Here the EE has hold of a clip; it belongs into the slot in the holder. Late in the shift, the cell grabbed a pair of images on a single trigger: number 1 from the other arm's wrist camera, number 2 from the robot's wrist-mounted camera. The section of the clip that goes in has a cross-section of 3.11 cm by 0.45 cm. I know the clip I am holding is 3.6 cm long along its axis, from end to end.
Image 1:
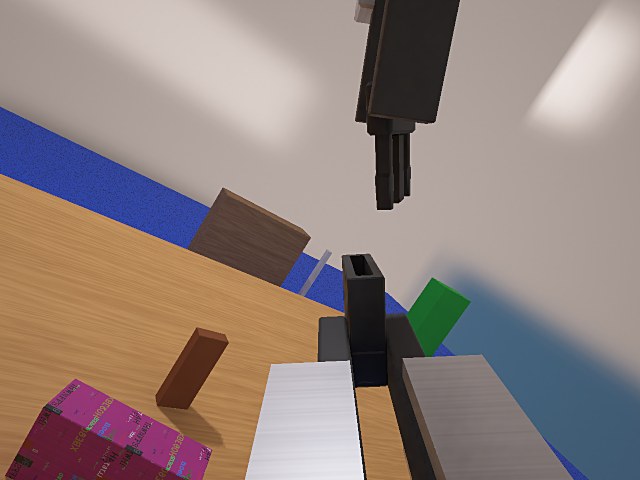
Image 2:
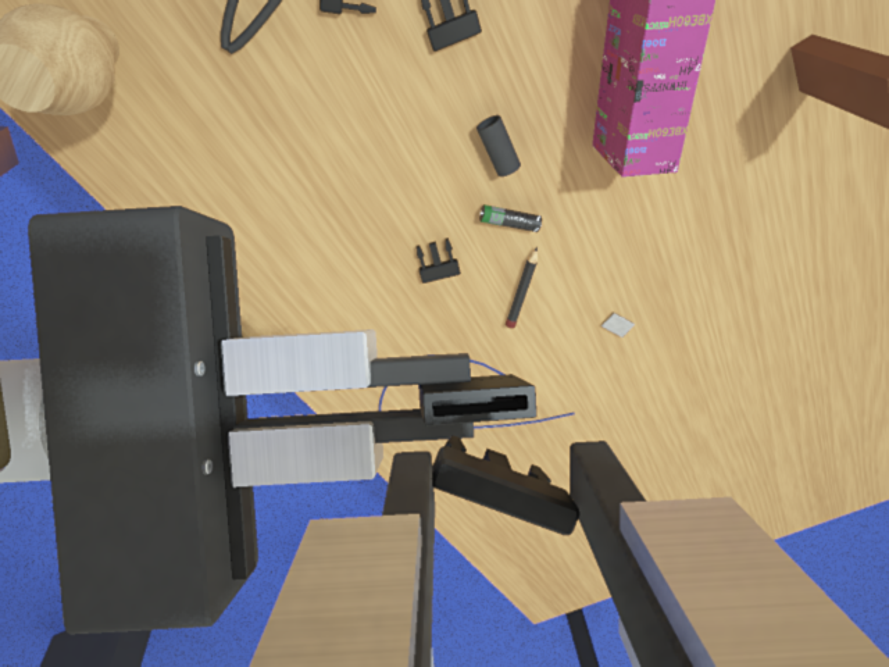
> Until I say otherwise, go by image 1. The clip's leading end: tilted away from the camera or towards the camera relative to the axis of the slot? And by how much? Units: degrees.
6 degrees away
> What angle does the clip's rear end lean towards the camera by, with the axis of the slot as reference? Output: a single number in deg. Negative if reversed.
6
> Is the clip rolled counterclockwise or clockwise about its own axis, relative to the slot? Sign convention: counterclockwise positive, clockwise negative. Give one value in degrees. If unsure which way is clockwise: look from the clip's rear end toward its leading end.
-23
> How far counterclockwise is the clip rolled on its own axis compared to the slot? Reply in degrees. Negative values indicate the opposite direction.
-23
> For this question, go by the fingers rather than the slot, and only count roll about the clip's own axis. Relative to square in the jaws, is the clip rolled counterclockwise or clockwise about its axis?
Clockwise
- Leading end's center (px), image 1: (395, 201)
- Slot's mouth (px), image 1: (360, 264)
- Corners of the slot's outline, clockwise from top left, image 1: (349, 255), (363, 255), (374, 275), (355, 276)
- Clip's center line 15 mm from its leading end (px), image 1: (394, 155)
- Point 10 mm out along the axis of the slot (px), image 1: (359, 234)
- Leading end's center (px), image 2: (493, 458)
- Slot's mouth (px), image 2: (480, 405)
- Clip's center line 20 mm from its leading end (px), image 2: (499, 478)
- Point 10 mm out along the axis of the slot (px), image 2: (485, 411)
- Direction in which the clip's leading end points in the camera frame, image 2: [0.01, -0.04, 1.00]
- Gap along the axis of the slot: 20.2 mm
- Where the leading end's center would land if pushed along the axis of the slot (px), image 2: (482, 442)
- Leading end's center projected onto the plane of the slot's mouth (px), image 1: (396, 262)
